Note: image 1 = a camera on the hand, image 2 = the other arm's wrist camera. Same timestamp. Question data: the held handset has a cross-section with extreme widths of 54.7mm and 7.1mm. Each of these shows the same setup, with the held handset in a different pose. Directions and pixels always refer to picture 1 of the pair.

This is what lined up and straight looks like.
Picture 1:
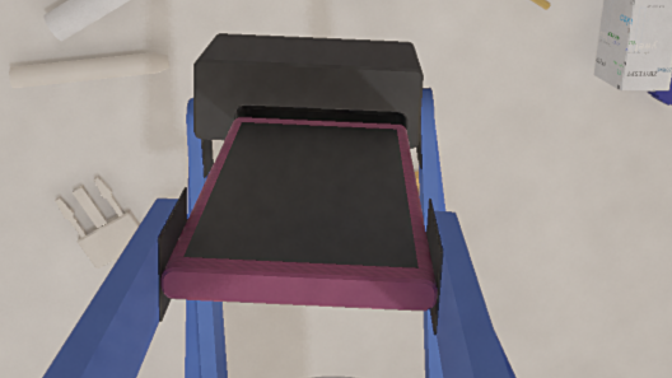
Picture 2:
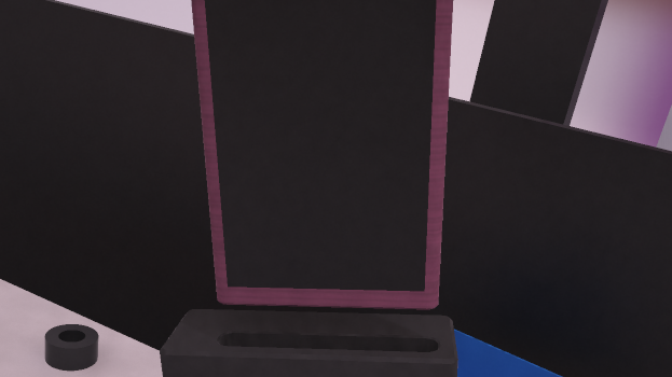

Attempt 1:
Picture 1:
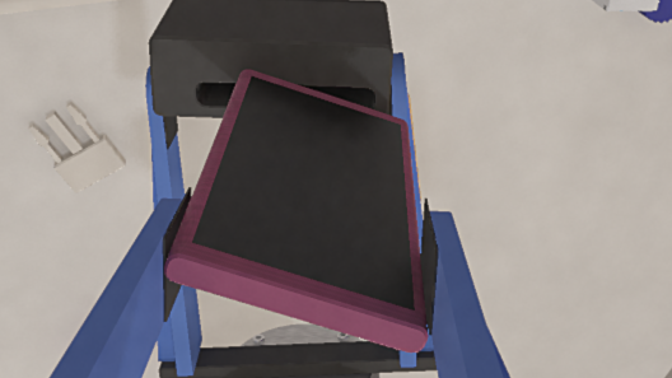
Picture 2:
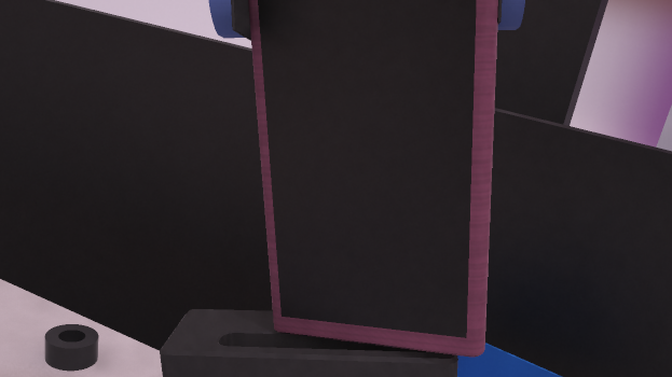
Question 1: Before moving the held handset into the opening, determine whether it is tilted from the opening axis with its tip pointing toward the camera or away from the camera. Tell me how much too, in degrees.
away, 2°
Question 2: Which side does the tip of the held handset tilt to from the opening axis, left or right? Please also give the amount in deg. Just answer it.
right, 2°
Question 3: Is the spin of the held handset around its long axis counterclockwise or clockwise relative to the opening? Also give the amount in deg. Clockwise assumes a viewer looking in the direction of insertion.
clockwise, 17°
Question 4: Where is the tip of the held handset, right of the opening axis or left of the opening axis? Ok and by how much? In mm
right, 12.0 mm
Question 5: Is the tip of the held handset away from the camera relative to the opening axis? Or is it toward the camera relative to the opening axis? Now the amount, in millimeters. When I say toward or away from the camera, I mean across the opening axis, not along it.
away, 0.2 mm
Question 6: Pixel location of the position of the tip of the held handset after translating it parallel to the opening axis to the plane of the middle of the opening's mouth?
(324, 102)
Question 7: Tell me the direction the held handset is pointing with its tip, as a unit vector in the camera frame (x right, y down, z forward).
[0.04, -0.39, 0.92]
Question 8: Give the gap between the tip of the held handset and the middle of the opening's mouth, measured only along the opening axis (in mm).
1.2 mm
